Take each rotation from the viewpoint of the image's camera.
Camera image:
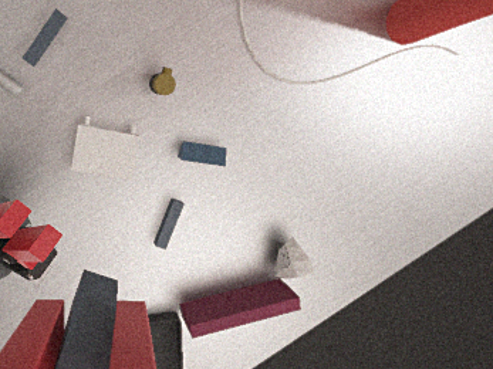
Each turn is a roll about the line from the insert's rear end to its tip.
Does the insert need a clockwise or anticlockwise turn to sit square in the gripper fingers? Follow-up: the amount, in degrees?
Anticlockwise, 18°

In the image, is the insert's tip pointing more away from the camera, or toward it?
Away
